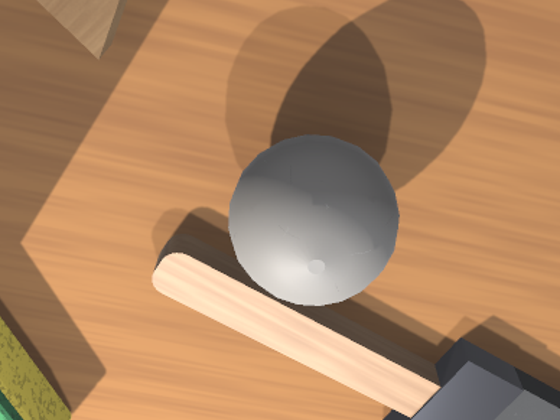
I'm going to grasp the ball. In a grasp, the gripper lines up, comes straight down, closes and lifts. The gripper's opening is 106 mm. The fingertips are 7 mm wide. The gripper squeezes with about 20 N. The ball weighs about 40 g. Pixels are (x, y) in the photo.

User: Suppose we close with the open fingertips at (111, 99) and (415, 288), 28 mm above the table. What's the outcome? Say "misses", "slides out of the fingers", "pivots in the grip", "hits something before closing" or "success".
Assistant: success
